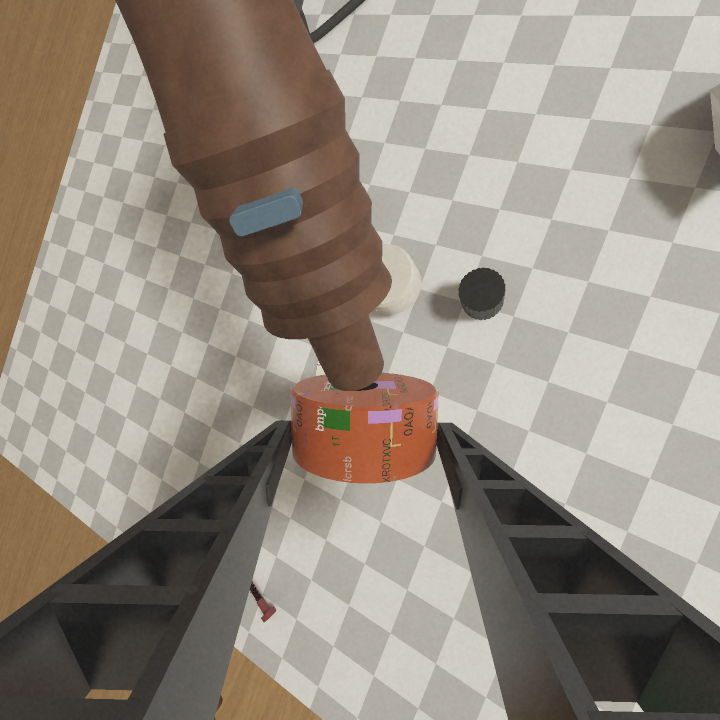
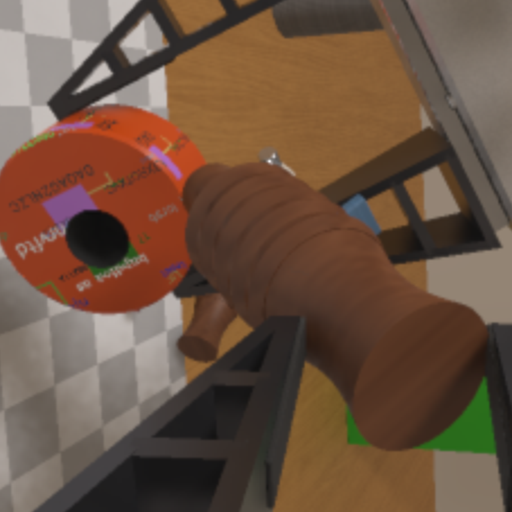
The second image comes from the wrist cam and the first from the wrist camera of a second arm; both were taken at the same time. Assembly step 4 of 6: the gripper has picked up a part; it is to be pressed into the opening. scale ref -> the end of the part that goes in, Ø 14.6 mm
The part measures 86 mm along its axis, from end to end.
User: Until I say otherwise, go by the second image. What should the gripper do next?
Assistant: Swing the part's tail end 35 degrees left and 2 degrees up in the image, pivoting on its leading end. Shift the part 34 mm left and 18 mm down in the image. Then guide it straight in.
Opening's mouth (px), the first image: (355, 385)
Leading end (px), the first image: (356, 370)
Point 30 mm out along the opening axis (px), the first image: (355, 300)
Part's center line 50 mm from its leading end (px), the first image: (265, 148)
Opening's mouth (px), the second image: (97, 239)
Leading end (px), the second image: (211, 191)
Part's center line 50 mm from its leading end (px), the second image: (312, 280)
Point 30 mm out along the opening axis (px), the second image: (48, 294)
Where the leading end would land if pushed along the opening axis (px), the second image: (223, 173)
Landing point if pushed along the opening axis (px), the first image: (355, 420)
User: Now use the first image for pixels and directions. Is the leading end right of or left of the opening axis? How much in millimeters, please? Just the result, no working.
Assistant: 0 mm
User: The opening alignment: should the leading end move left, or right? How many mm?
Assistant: 0 mm
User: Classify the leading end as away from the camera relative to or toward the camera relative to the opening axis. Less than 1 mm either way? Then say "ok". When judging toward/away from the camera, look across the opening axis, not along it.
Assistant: Toward
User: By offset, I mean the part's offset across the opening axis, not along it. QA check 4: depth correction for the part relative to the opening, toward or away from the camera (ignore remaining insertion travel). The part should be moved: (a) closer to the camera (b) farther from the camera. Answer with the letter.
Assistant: b
